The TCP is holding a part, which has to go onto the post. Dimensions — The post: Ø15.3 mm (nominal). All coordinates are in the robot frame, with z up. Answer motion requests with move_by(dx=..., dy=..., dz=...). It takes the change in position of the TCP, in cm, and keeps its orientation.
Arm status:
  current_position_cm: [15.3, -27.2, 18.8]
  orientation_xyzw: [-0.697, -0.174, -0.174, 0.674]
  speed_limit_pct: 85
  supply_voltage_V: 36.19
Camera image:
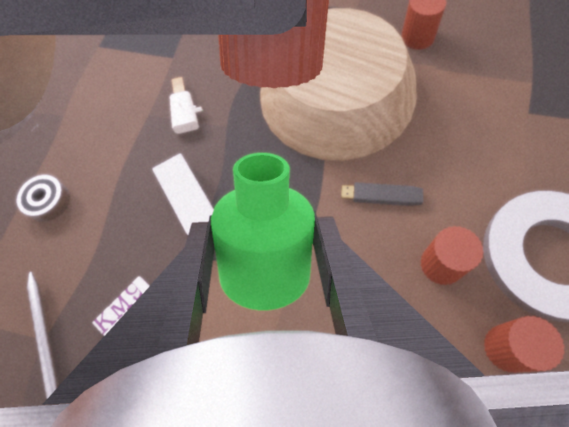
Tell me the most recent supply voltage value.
36.19 V

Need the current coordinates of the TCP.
[15.3, -27.2, 18.8]
